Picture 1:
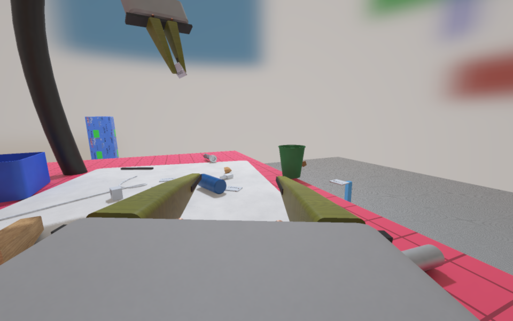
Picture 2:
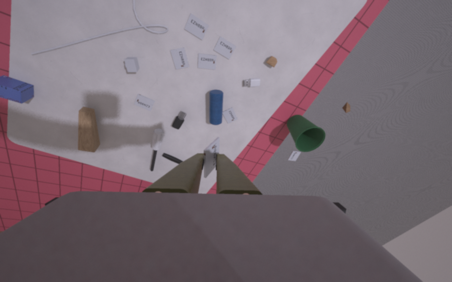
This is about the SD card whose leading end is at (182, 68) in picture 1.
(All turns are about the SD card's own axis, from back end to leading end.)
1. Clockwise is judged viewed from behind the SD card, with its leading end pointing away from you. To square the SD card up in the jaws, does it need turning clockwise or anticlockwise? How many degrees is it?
28.5° anticlockwise
